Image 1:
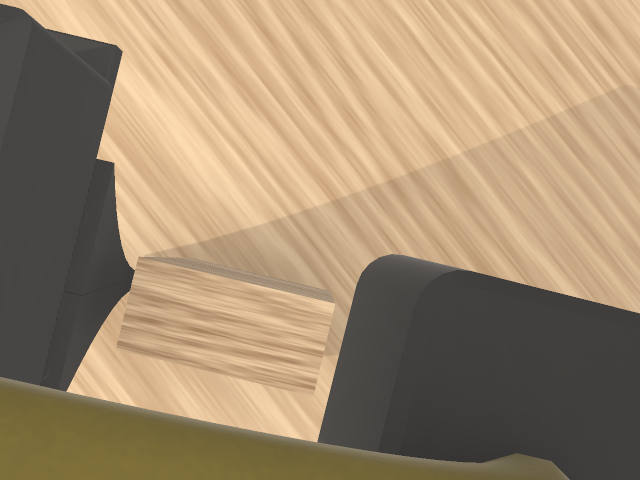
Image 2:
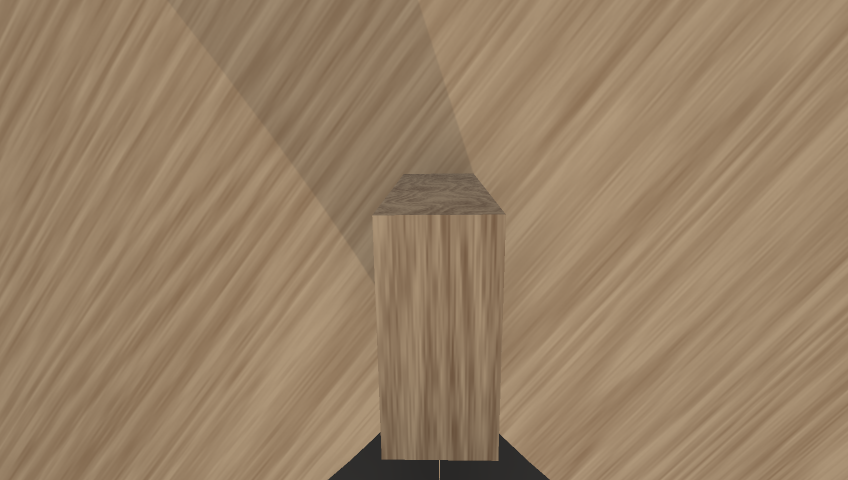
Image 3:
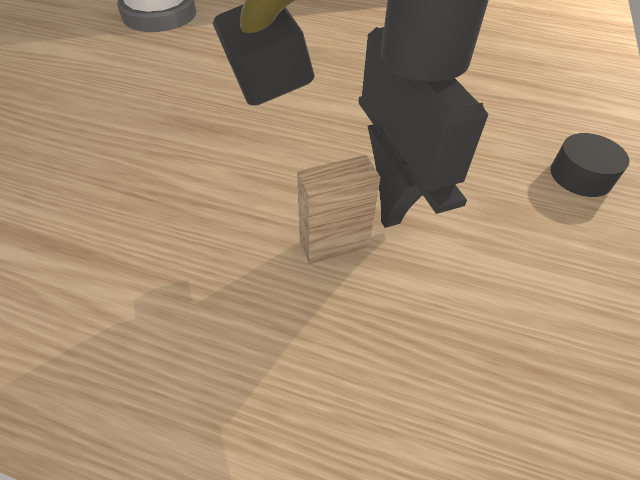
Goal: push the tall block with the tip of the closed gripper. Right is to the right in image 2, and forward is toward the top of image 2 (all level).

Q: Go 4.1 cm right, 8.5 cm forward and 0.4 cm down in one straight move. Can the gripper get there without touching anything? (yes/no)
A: no
